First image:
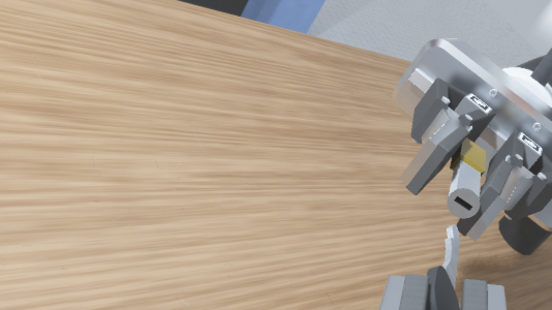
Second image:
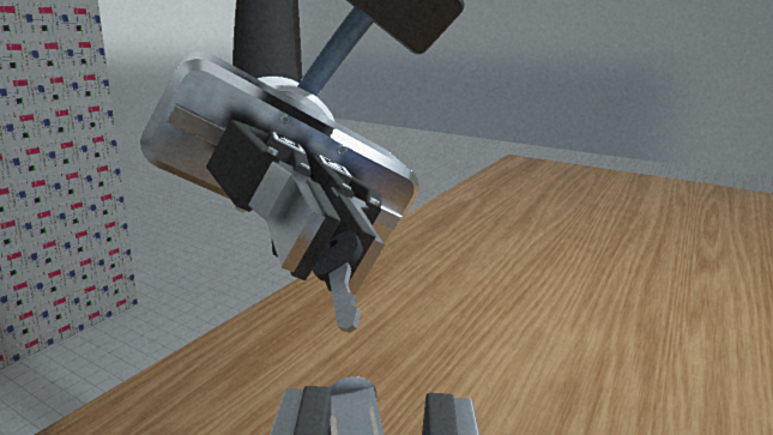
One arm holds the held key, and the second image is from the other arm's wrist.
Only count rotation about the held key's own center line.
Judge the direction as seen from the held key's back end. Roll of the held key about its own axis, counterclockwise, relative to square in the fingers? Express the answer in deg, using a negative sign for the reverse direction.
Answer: +25
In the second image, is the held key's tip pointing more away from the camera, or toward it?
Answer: Toward
